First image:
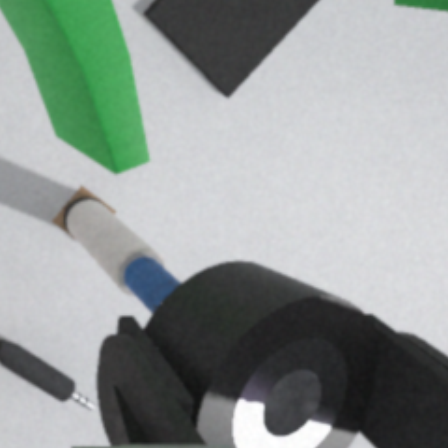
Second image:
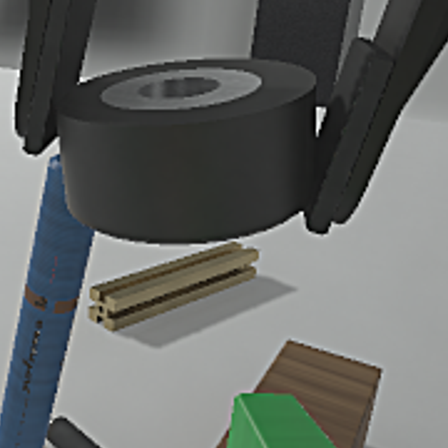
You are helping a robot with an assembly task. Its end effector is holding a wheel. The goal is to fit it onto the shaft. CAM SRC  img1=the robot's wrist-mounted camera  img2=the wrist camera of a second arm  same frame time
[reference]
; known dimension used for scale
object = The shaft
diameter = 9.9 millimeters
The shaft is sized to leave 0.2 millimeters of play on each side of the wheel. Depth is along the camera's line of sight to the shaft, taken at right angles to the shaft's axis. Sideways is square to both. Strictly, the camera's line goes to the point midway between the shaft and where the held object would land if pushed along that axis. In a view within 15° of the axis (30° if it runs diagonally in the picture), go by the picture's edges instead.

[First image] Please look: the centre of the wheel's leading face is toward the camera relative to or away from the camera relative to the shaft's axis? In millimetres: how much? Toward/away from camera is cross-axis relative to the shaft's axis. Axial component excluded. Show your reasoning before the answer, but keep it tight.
The first image: leading end at [211, 356], shaft at [286, 417]
The second image: leading end at [185, 194], shaft at [80, 161]
Let g be the gap along the axis, d the offset away from the first image's camera, and s the offset to the right in the first image
s ≈ -1.6 mm
In the first image it looks -12.6 mm out along the axis: 0.68 g + 0.73 d + 0.01 s = -12.6
In the second image it looks -1.5 mm out along the axis: 0.92 g + 0.31 d - 0.23 s = -1.5
Solving: g = 5.5 mm, d = -22.4 mm
Final answer: 22.4 mm toward
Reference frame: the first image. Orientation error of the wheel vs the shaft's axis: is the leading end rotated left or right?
Left
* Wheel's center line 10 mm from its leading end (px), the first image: [264, 387]
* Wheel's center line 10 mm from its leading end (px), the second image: [180, 122]
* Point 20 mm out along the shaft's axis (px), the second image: [106, 39]
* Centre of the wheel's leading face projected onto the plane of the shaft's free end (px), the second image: [174, 230]
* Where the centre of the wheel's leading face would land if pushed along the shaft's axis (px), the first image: [195, 339]
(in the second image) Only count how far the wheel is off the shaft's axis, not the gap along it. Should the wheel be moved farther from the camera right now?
Yes
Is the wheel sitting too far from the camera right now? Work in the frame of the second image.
No
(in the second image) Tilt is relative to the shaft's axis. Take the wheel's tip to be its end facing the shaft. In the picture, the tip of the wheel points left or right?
right
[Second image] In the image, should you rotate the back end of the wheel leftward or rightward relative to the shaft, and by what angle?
Rightward, 18°
